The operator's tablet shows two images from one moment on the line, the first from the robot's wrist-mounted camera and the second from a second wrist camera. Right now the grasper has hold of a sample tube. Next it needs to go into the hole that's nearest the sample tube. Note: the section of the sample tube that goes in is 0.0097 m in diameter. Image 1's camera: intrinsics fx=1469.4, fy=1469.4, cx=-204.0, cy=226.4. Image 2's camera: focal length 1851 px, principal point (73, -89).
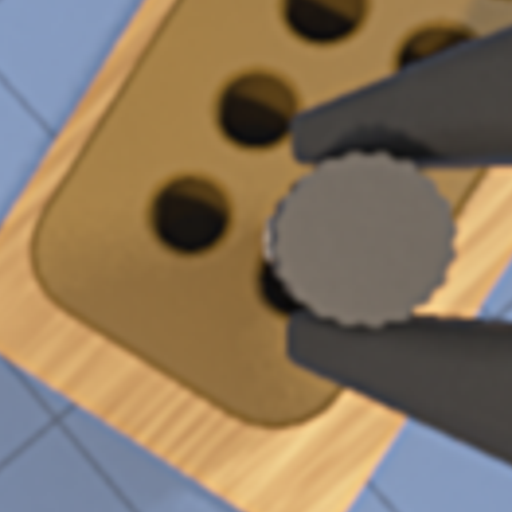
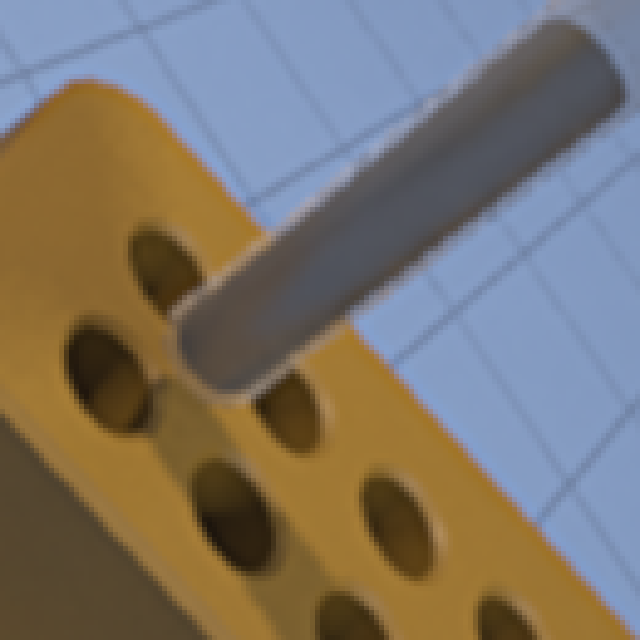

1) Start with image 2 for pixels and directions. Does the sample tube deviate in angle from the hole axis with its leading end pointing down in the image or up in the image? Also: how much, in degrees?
Down, 4°
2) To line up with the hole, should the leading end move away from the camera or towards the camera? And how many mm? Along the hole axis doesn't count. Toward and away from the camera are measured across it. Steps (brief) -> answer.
Leading end at (206, 357), hole at (114, 376)
Gap along the axis ≈ 7.1 mm
Pushed straight in, it lands at (152, 391)
Its miss has a component of 24.4 px away from the camera
Scale that way ≈ 7.29 px/mm
Offset = 24.4 / 7.29 = 3.3 mm
Answer: Towards, 3.3 mm
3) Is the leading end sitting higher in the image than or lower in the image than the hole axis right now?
Lower
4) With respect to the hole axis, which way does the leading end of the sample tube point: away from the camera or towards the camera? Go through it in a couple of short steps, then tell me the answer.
Leading end at (206, 357)
30 mm back along its center line: (435, 179)
If it were straight, that would be at (468, 192)
The difference has a component of 17.6 px towards the camera
At about 6.15 px/mm, that's 17.6 / 6.15 = 2.9 mm
Its back end leans asin(2.9 / 30) = 6° that way, so its leading end points away from the camera
Answer: Away
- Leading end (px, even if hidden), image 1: (303, 238)
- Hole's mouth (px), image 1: (300, 278)
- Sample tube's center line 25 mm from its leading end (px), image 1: (314, 238)
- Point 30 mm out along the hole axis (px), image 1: (312, 253)
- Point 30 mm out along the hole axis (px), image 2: (362, 215)
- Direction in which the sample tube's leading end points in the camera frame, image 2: [-0.54, 0.60, 0.59]
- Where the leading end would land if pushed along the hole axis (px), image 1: (300, 244)
